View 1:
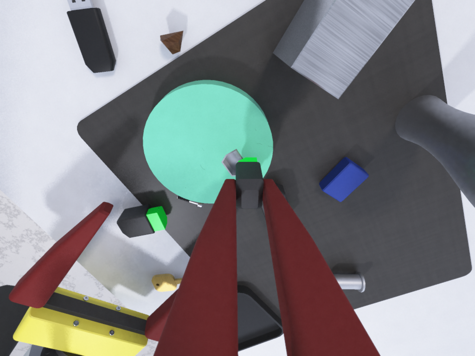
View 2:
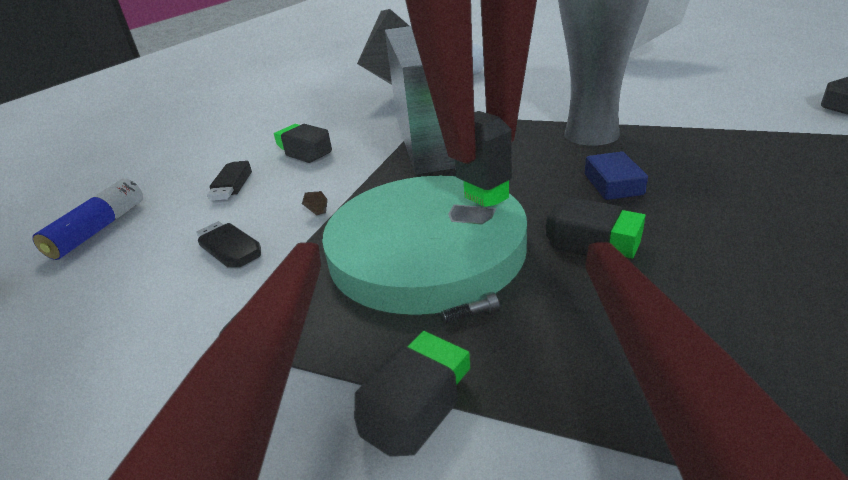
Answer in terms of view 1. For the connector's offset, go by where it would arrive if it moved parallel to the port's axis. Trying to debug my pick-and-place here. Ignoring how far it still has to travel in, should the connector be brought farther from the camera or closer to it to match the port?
Closer
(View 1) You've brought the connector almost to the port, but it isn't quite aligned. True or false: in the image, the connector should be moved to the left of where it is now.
True
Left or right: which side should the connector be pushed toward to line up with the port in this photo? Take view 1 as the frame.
left
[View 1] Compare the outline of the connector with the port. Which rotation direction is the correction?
Counterclockwise
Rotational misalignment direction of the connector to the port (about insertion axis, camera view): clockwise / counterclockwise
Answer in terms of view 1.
clockwise
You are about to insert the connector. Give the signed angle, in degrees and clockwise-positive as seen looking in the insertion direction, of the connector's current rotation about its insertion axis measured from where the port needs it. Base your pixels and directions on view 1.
+32°
